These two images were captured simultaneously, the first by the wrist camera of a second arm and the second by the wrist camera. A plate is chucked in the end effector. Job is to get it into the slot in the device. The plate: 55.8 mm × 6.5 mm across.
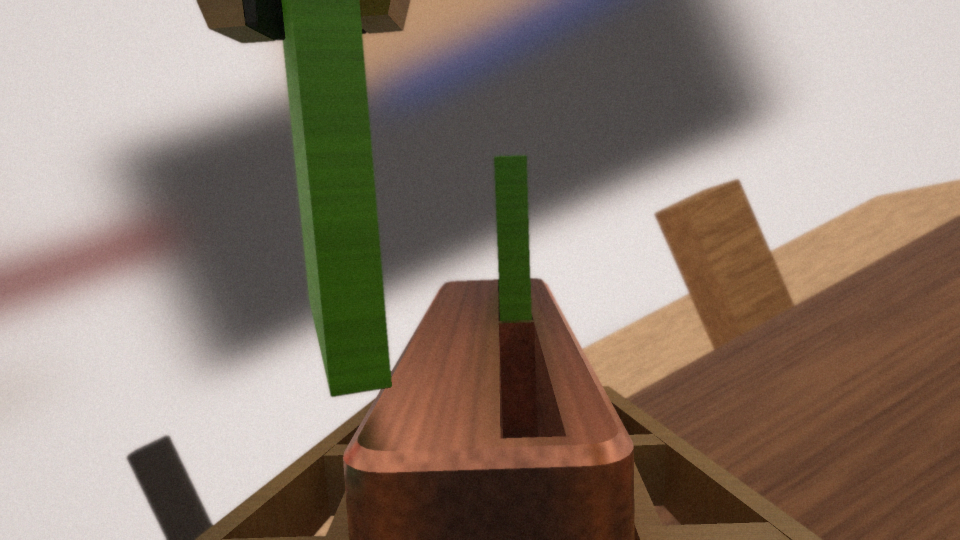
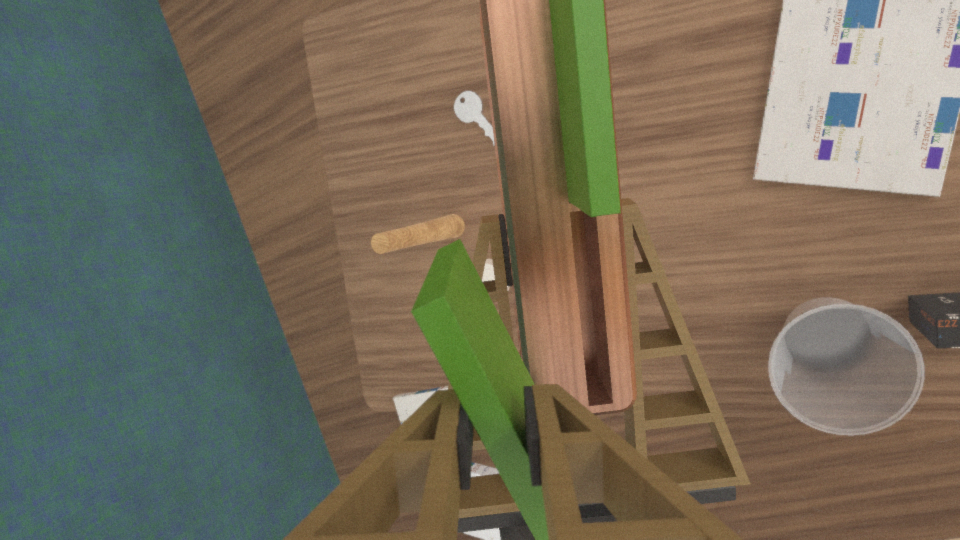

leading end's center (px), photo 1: [339, 333]
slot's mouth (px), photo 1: [522, 362]
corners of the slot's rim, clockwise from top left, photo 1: [498, 323], [534, 322], [566, 436], [500, 438]
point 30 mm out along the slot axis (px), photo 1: [515, 163]
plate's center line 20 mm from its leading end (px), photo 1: [326, 198]
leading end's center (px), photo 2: [496, 335]
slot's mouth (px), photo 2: [592, 310]
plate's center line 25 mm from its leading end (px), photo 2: [497, 371]
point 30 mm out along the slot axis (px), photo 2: [615, 346]
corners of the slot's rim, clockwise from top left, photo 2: [569, 212], [595, 208], [613, 403], [588, 406]
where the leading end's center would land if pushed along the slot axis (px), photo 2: [495, 328]
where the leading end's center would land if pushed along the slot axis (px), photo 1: [342, 372]

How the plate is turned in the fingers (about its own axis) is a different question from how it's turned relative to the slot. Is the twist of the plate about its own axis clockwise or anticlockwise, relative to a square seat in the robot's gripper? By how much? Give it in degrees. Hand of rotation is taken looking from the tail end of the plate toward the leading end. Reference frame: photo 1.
23 degrees anticlockwise

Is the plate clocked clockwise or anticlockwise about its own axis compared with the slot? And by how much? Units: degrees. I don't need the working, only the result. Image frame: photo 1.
19 degrees anticlockwise

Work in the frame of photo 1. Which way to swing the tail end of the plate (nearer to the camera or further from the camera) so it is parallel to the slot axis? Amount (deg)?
1 degree further

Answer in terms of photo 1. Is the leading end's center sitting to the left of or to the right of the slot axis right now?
left

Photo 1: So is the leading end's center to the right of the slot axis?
no
